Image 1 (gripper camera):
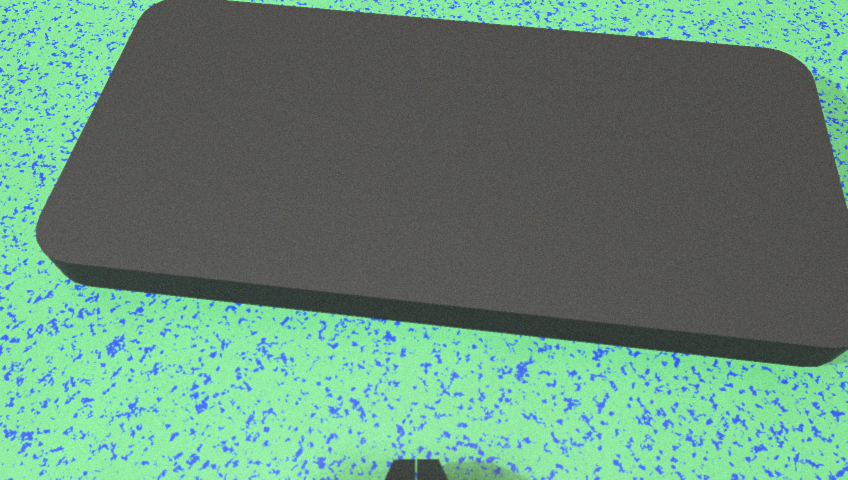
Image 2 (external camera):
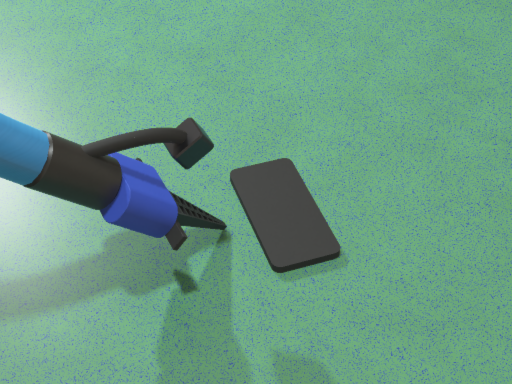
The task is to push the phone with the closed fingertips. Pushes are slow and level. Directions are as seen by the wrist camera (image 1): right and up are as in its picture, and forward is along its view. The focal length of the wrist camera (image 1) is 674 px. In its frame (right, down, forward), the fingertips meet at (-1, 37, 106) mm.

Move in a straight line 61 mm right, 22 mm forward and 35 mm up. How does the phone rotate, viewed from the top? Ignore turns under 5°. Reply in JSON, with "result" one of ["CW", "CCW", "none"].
{"result": "CCW"}
